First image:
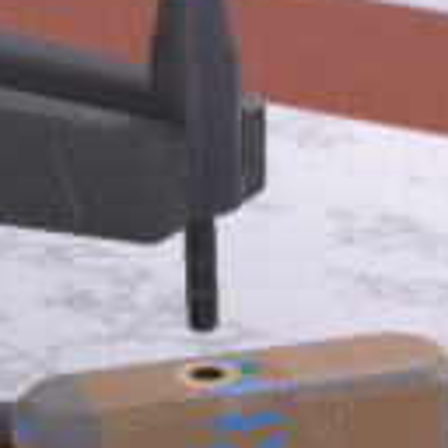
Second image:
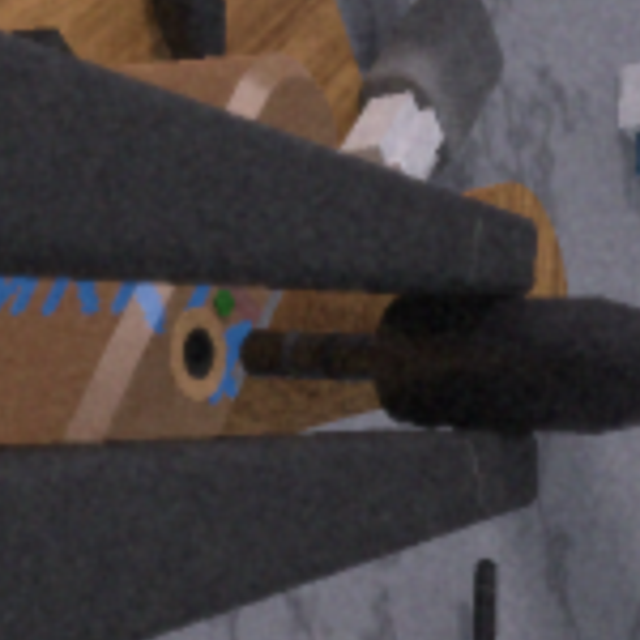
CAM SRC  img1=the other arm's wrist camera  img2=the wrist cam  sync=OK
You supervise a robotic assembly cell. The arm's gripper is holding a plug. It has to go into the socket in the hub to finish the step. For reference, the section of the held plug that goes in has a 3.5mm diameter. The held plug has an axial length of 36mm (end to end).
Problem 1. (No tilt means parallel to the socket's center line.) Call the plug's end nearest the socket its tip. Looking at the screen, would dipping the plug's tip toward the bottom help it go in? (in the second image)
Yes
